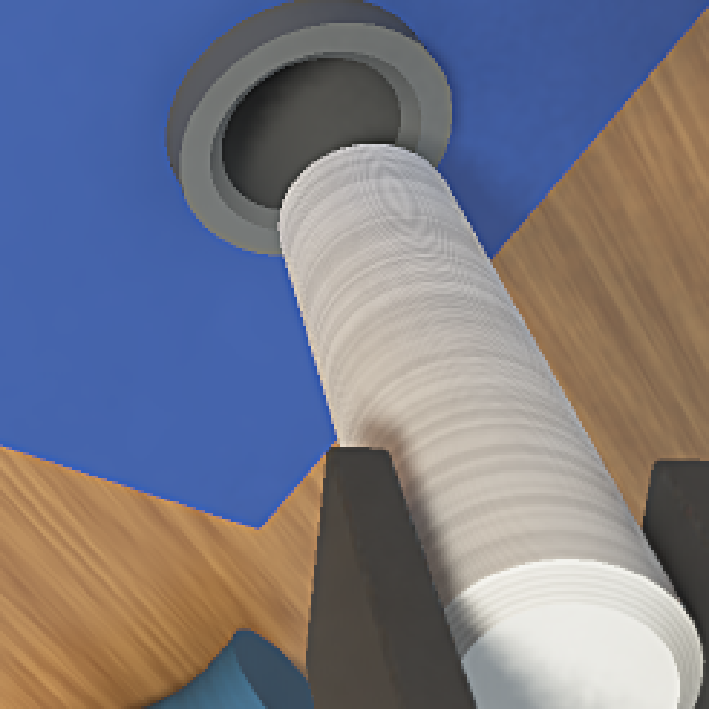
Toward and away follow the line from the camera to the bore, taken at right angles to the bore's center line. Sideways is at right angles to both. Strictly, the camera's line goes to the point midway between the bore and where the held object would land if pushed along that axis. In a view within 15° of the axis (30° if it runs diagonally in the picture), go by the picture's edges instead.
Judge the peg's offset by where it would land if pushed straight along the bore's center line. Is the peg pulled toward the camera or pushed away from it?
pushed

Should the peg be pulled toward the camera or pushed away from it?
pulled

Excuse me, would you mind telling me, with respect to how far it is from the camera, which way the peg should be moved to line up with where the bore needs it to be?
Nearer the camera

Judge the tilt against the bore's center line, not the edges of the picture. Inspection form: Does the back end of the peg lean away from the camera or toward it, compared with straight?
The back end leans 17.4° toward the camera.

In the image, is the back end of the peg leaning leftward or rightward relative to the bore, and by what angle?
Leftward, 3.3°

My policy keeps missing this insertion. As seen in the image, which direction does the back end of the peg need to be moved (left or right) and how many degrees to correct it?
Right, 3.3 degrees
